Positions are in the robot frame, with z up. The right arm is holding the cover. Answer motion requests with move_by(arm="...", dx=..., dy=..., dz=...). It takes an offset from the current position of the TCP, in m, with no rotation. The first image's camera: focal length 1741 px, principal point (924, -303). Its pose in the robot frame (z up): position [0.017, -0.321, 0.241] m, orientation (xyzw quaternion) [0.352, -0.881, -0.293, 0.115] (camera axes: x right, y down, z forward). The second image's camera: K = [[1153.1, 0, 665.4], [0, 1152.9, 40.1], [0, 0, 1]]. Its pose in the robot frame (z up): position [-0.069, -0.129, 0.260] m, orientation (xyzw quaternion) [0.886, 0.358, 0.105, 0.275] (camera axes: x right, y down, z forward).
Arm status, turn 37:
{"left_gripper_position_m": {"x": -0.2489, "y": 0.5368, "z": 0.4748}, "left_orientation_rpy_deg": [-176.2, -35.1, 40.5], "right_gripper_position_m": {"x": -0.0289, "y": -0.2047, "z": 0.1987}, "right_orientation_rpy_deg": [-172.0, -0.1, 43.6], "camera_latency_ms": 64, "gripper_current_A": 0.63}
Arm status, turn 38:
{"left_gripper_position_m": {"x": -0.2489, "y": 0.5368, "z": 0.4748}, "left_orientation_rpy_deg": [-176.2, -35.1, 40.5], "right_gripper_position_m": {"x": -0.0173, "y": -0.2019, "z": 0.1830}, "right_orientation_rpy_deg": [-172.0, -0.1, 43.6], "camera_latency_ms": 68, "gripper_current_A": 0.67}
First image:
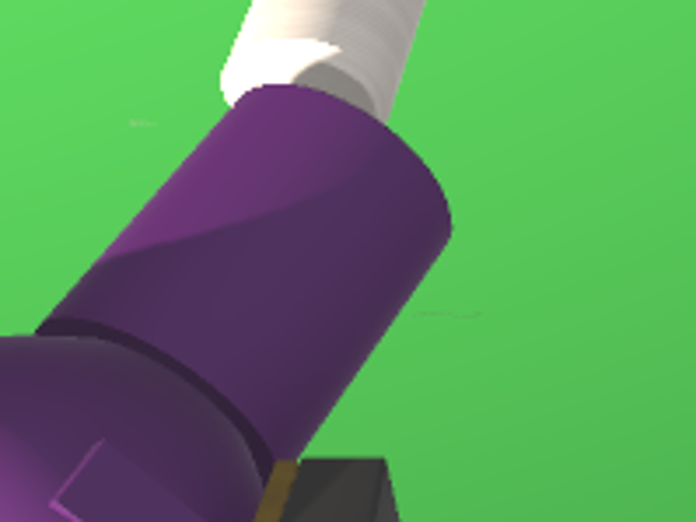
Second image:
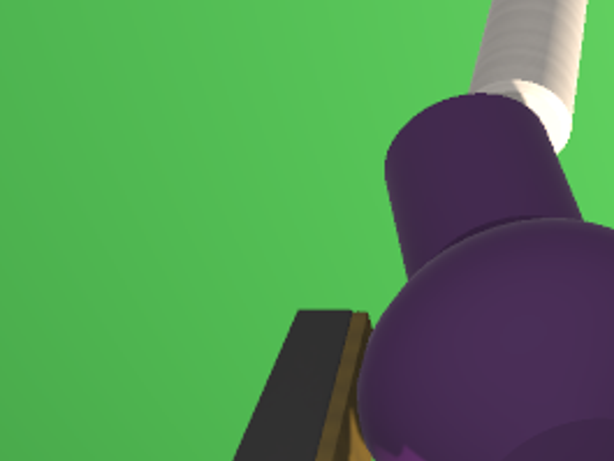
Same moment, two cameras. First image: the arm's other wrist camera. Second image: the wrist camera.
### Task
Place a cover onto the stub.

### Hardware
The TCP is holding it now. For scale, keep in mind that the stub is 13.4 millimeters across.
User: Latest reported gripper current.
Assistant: 0.67 A
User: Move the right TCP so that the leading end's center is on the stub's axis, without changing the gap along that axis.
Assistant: move_by(arm="right", dx=0.0038, dy=0.0031, dz=0.0000)
